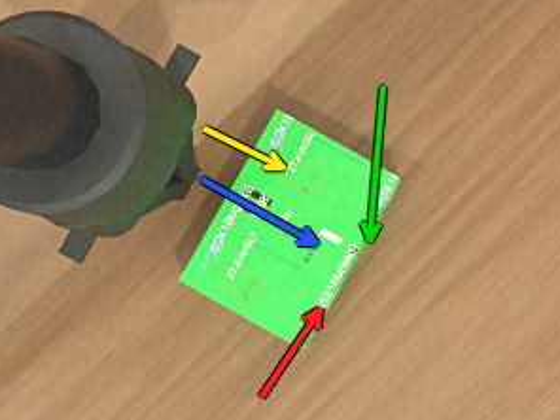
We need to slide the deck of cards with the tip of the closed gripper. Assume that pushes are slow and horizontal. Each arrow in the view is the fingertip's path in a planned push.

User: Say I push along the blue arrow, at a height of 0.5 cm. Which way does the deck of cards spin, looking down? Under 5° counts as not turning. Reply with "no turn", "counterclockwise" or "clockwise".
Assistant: no turn
